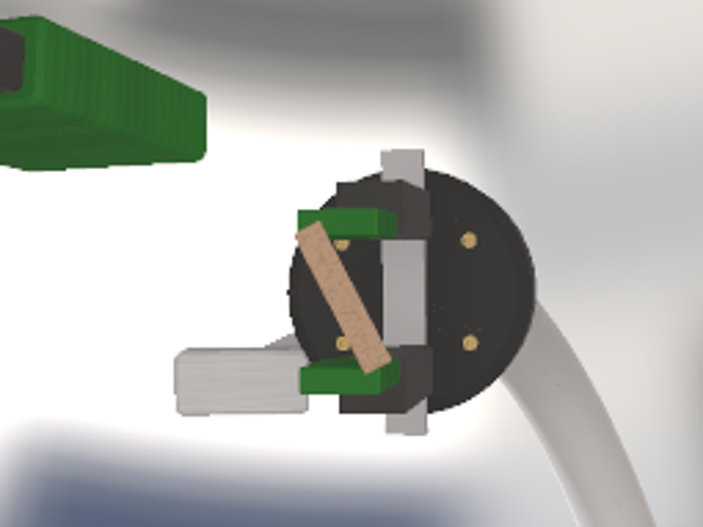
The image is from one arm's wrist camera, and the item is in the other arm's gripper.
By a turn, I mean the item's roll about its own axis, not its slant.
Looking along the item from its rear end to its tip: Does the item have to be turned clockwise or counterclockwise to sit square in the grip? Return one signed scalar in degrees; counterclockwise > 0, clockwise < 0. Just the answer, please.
27

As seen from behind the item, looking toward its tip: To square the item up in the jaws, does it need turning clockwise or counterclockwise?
counterclockwise

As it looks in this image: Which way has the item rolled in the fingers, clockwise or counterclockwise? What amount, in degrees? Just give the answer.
27 deg counterclockwise

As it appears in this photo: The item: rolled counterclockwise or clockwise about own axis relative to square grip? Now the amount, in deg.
27 deg counterclockwise
